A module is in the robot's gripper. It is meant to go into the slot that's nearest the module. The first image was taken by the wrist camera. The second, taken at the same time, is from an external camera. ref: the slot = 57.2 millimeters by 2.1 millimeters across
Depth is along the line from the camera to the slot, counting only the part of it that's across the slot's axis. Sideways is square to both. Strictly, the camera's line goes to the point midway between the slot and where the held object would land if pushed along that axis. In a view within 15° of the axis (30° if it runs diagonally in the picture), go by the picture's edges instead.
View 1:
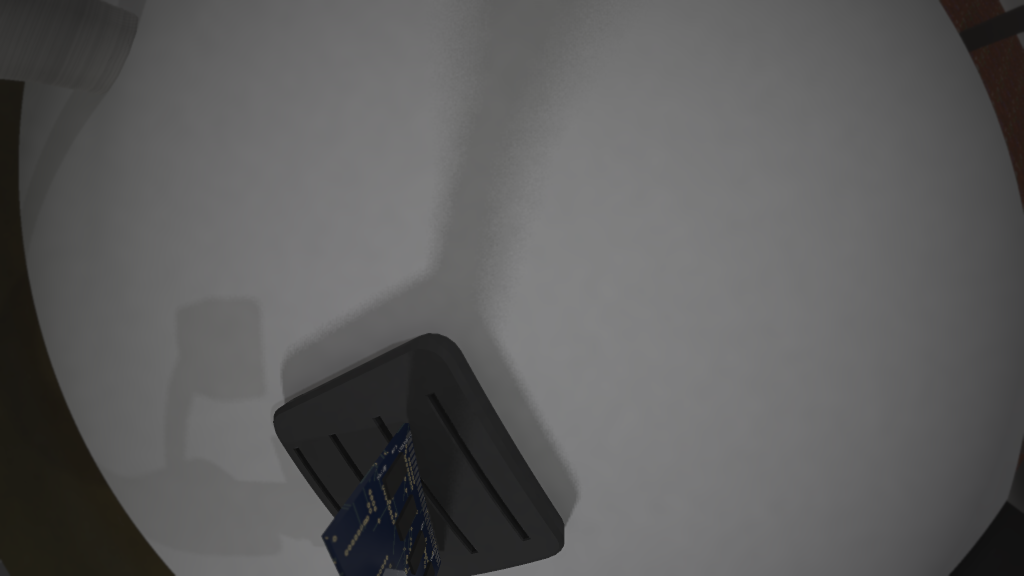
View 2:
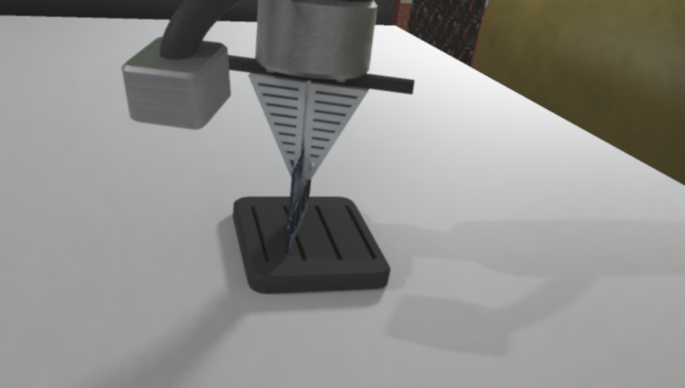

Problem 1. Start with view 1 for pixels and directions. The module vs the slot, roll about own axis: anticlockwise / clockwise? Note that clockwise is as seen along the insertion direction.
clockwise

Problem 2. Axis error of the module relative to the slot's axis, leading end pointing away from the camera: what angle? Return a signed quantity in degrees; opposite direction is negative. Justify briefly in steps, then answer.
If it were straight, the module would be seen about 45° from end-on
It's seen about 43° from end-on
Its rear end leans 45 - 43 = 2° nearer to the camera, so its leading end points further from the camera
Answer: 2

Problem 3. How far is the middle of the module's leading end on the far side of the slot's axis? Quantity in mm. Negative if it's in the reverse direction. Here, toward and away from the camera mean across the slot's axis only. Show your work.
View 1: leading end at [423, 501], slot at [427, 493]
View 2: leading end at [297, 227], slot at [294, 231]
Let g be the gap along the axis, d the offset away from view 1's camera, and s the offset to the right in view 1
s ≈ 0.0 mm
In view 1 it looks 3.1 mm out along the axis: 0.69 g + 0.73 d = 3.1
In view 2 it looks 1.6 mm across the axis (right is positive): 0.6 d - 0.8 s = 1.6
Solving: g = 1.7 mm, d = 2.7 mm
Answer: 2.7
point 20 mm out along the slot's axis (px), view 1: [406, 536]
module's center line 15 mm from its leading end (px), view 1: [409, 533]
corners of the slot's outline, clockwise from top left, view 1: [374, 419], [379, 417], [476, 551], [470, 552]
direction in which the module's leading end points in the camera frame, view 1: [0.06, -0.12, 0.99]
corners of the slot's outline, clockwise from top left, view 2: [283, 206], [286, 206], [306, 259], [302, 259]
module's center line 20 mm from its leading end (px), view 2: [300, 196]
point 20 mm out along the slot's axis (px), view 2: [298, 200]
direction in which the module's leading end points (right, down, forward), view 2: [-0.11, 0.88, 0.47]
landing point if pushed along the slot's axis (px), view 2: [297, 229]
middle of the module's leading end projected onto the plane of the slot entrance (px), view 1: [425, 498]
